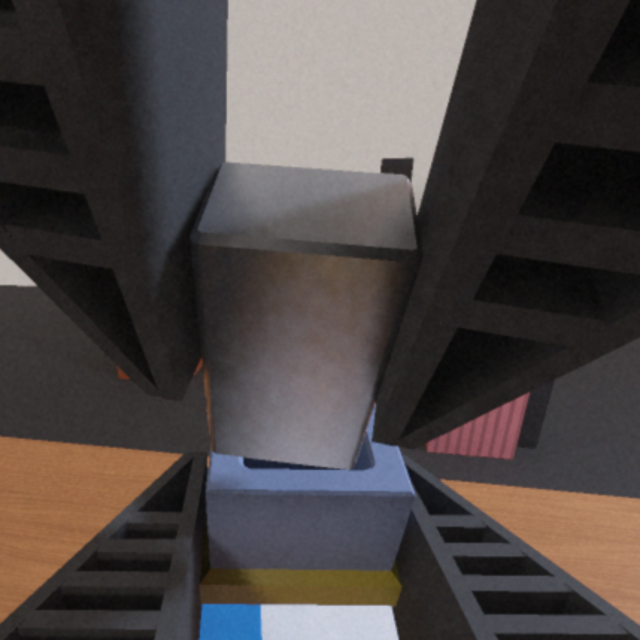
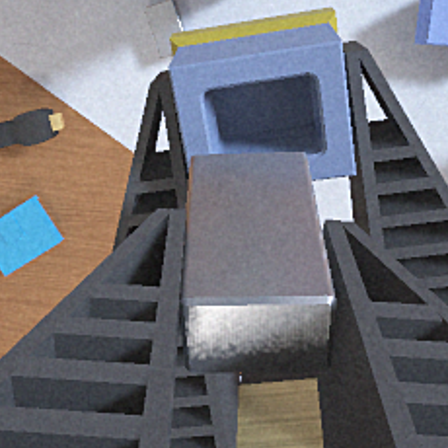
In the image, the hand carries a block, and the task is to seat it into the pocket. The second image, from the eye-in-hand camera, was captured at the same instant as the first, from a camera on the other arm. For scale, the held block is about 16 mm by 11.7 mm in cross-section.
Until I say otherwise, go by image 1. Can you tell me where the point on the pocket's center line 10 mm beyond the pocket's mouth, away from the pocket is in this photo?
(310, 374)
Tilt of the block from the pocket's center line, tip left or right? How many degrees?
left, 1 deg
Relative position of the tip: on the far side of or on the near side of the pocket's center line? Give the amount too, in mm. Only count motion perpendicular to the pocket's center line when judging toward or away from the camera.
near side, 6.8 mm
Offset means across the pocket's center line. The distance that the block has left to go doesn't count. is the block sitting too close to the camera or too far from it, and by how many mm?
too close to the camera, 6.8 mm
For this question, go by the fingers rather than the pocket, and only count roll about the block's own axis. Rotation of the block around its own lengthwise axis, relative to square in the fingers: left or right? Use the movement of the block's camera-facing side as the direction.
right
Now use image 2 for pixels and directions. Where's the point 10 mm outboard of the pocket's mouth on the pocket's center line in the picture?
(265, 146)
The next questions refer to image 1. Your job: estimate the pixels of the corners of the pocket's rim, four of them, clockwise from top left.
(243, 406), (356, 407), (373, 467), (242, 466)
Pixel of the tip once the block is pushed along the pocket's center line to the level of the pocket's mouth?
(282, 467)
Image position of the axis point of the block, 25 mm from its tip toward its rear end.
(306, 229)
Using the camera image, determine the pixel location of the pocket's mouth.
(303, 434)
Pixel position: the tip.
(286, 422)
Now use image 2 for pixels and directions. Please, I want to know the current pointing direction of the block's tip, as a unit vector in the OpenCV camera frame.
[0.04, -0.53, 0.85]
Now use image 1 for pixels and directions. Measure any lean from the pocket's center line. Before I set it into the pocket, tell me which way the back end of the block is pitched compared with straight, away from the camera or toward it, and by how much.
Toward the camera by 13°
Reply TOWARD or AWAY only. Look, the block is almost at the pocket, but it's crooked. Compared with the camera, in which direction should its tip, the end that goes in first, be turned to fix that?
TOWARD
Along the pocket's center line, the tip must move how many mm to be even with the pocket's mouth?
7.5 mm
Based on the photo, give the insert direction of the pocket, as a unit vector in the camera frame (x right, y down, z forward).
[-0.02, 0.80, 0.60]
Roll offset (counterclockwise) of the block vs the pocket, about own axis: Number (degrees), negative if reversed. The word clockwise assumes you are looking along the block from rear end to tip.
-7
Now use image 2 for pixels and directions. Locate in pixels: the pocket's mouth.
(263, 123)
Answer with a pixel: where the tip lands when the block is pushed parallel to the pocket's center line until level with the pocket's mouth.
(248, 165)
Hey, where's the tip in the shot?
(248, 185)
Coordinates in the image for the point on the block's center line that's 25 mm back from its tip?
(256, 323)
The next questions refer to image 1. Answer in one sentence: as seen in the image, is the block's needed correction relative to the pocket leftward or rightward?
Its needed correction is rightward.
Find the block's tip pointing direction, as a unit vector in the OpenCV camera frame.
[-0.01, 0.64, 0.77]
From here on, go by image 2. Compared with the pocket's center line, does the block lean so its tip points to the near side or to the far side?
near side
